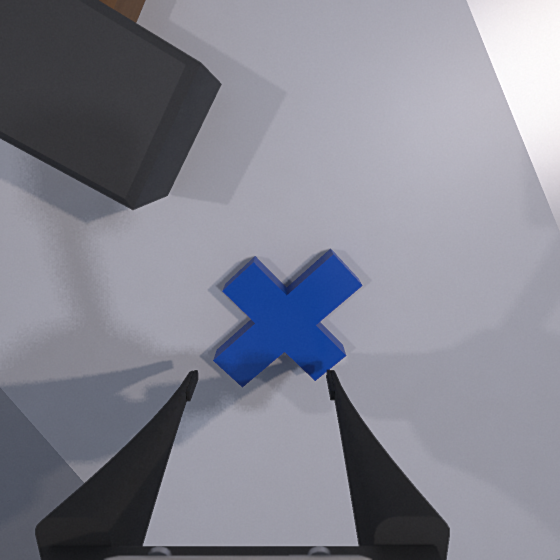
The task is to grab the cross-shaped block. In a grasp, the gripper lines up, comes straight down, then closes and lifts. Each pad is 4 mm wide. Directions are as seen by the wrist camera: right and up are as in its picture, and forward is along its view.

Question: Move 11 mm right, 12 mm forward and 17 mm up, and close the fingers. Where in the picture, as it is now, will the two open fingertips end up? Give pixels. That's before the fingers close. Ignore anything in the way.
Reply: (226, 333) and (346, 332)

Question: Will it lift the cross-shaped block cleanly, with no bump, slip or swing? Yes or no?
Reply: Yes
